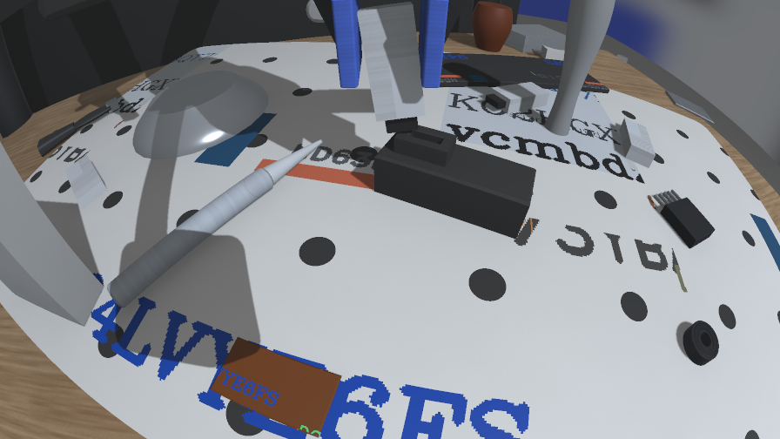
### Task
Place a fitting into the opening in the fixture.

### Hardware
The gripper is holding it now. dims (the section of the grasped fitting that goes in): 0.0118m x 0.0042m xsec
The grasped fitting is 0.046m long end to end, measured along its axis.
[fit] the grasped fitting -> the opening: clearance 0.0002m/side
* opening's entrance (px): (426, 136)
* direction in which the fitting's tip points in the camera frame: [0.14, 0.74, 0.66]
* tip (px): (402, 129)
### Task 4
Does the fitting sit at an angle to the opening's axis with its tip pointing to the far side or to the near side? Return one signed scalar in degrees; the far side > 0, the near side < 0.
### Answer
-4
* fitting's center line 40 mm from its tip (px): (387, 24)
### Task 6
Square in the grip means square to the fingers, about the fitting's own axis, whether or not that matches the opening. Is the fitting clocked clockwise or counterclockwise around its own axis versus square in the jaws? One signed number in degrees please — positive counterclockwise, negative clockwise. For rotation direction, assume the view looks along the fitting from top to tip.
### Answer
1
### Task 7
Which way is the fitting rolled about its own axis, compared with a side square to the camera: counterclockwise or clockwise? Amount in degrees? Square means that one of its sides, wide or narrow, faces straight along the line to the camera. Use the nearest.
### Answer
clockwise, 1°
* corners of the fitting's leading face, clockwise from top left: (387, 128), (416, 125), (417, 129), (387, 133)
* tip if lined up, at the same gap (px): (426, 133)
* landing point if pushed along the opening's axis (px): (402, 131)
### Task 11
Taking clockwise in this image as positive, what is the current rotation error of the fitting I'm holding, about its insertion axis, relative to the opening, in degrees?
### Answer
-26°
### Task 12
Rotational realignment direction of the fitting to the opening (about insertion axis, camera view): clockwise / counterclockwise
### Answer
clockwise
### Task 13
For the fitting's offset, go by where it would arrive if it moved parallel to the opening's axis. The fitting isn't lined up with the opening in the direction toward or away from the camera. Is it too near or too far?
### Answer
Too far
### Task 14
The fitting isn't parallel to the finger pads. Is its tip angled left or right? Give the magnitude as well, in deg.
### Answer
right, 8°
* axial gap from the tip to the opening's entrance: 1 mm
